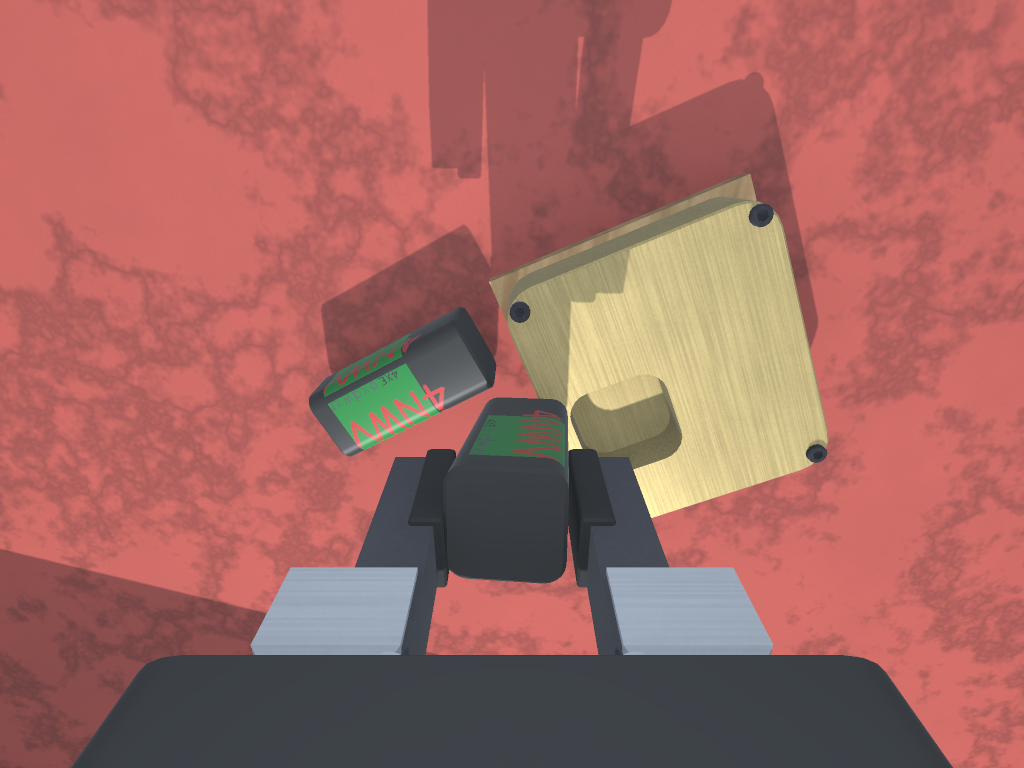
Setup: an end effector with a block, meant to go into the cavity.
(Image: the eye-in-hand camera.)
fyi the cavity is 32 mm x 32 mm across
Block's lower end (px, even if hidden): (524, 437)
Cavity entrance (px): (626, 427)
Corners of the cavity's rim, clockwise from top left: (563, 402), (660, 366), (688, 450), (596, 482)
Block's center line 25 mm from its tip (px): (518, 468)
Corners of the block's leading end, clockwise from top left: (486, 398), (565, 401), (563, 476), (486, 472)
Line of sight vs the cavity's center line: 28.9 deg
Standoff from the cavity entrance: 10.0 mm
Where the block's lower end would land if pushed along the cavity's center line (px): (524, 423)
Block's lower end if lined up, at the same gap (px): (632, 441)
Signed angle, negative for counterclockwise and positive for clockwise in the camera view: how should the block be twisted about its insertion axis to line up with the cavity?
-22.6°
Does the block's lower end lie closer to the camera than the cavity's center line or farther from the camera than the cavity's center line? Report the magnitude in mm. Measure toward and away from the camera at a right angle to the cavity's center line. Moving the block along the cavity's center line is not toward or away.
8.6 mm closer
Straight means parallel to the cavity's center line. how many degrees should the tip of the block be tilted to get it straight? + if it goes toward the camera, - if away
+10.4°
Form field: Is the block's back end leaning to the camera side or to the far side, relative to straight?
The back end leans 10.4° to the camera side.
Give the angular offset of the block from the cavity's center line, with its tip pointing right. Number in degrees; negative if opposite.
2.4
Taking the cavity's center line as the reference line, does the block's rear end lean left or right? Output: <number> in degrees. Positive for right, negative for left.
-2.4
